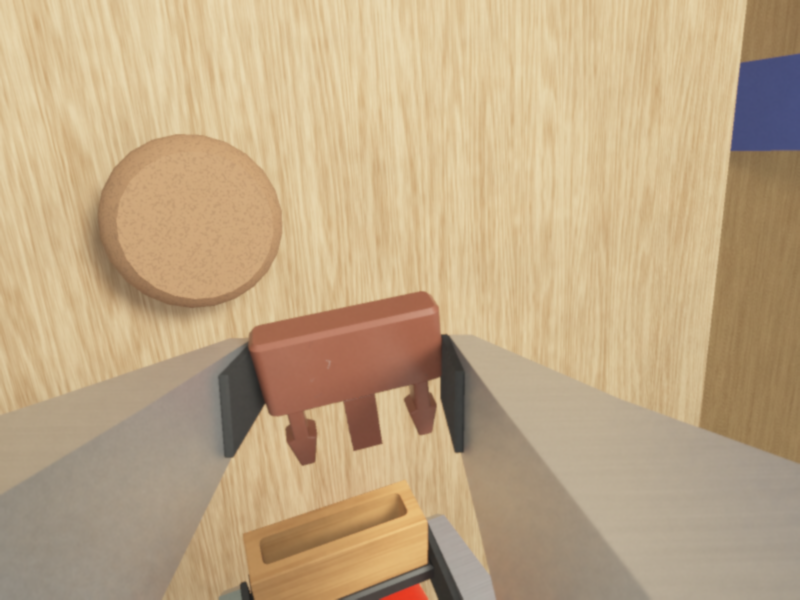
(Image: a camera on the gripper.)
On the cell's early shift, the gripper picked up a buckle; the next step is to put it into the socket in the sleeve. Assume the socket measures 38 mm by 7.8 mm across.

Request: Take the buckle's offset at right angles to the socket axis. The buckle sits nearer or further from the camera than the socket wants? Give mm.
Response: Further, 7 mm.

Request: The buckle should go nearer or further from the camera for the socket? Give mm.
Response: Nearer, 7 mm.

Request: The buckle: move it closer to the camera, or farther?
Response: Closer

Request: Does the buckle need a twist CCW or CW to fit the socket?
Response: It needs an 8° twist CCW.

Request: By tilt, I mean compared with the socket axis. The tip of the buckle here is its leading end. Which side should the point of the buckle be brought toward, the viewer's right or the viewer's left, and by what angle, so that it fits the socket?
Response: The viewer's left, 4°

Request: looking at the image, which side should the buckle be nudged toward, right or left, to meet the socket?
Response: left

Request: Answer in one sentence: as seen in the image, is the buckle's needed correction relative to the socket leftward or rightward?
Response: Its needed correction is leftward.

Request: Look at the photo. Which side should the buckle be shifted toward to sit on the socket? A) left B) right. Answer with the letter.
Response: A

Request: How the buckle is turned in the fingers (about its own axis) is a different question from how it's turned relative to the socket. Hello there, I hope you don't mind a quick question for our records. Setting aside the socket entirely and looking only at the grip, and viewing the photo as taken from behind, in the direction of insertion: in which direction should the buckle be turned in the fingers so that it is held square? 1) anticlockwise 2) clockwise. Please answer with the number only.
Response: 2

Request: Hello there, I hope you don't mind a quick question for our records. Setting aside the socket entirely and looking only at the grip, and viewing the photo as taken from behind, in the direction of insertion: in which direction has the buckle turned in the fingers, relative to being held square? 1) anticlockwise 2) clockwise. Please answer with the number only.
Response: 1
